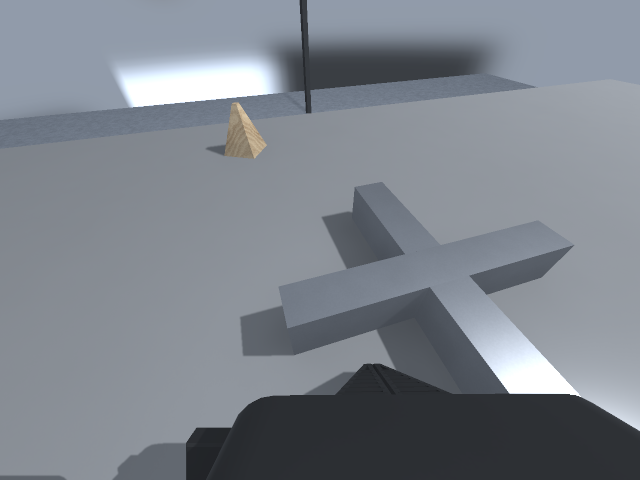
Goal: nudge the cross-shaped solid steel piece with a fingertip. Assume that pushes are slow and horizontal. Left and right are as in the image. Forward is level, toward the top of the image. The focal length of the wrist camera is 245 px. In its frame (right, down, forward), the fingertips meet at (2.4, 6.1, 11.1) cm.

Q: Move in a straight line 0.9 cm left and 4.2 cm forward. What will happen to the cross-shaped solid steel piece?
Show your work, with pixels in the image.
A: The push goes from (372, 373) to (345, 294).
In the image, it goes mostly up.
The center of mass is at (427, 281). Projected to the push's height, it's at (423, 288).
The push's line passes left of the center of mass.
Pushing up, left of the center of mass, turns it clockwise.
Answer: It slides, and turns clockwise by about 15° (seen from above).
